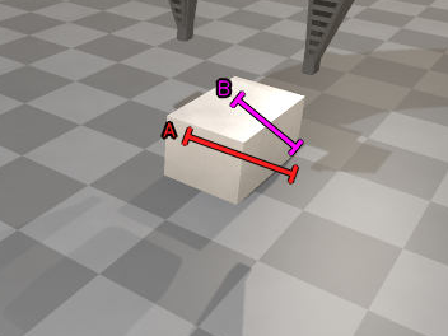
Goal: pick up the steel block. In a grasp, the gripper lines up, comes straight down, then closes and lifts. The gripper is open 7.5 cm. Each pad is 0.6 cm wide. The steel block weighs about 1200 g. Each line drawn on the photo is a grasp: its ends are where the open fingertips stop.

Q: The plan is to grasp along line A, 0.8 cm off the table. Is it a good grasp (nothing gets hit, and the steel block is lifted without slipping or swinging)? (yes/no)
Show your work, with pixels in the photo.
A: Open fingertips: (187, 136) and (293, 174)
Way in: clear.
The fingers overlap it by 3.2 cm from their tips.
Width at the pads: 5.0 cm
Once gripped, the pads press on it head-on.
Weight: about 1200 g
Center of mass: (235, 135), 0.1 cm horizontally from the middle of where it's gripped
The pads can hold that.
Answer: yes
